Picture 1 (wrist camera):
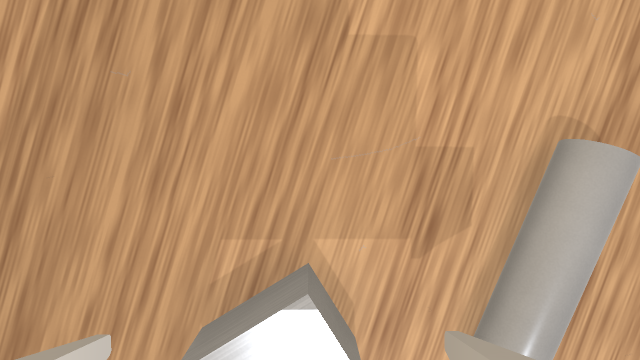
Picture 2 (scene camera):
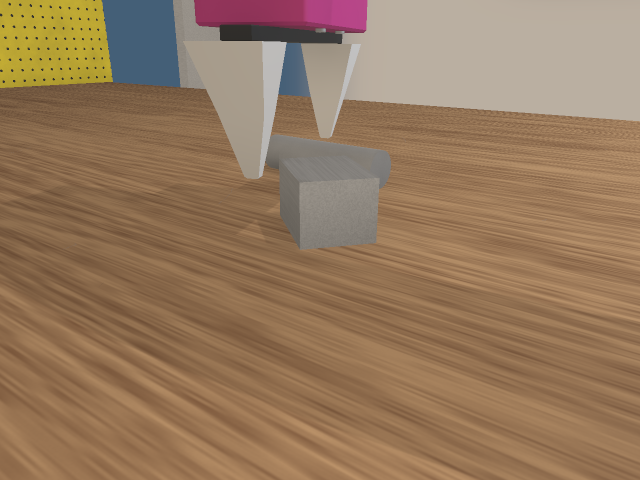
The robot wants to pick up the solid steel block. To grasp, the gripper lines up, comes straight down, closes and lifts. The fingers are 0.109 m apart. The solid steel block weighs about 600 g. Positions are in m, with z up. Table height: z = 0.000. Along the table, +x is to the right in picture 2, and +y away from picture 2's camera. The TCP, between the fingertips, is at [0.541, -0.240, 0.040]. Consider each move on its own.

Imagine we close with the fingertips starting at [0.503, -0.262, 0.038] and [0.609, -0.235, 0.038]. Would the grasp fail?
Yes.

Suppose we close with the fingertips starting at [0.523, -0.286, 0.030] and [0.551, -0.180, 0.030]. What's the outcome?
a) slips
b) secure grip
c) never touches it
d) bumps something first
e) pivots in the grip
a

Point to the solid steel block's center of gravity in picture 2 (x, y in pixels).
[325, 198]
